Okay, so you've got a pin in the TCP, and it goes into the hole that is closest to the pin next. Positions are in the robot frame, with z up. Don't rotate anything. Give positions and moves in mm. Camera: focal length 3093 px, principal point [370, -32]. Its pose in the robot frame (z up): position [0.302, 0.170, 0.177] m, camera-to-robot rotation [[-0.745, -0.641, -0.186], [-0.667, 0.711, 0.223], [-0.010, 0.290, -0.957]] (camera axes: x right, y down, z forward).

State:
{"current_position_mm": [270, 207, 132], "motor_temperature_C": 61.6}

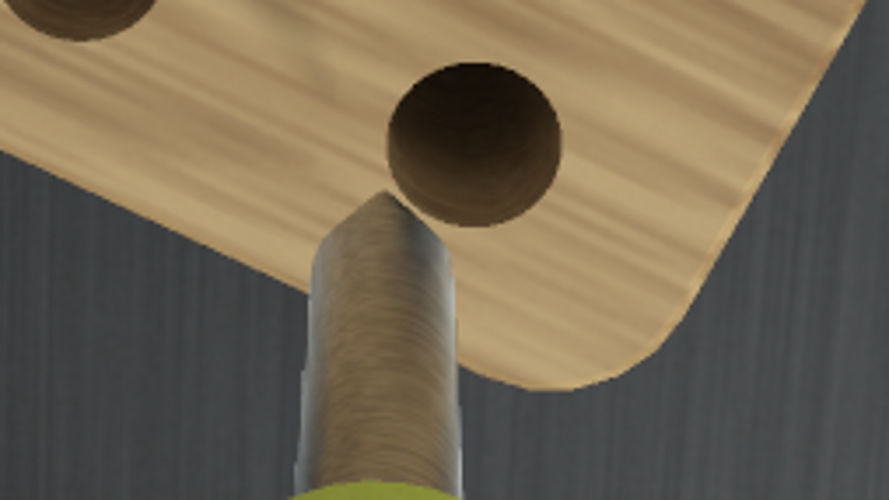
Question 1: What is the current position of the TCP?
[270, 207, 132]
